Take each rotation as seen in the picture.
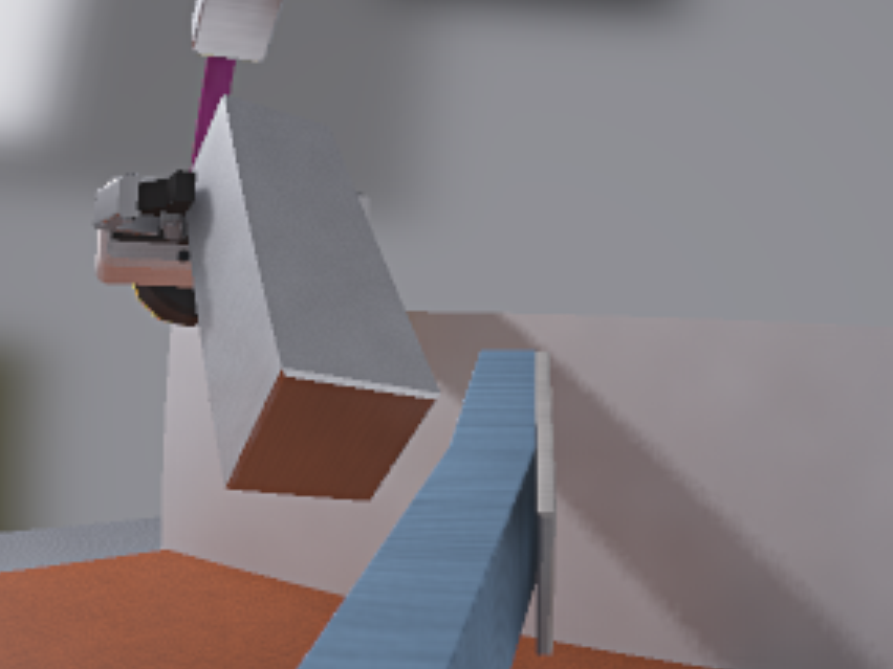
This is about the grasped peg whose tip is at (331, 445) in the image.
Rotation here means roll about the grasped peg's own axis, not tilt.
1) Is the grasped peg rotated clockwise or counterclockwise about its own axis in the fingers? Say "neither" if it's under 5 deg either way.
Clockwise
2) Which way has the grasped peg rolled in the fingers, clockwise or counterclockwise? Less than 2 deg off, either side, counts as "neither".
Clockwise
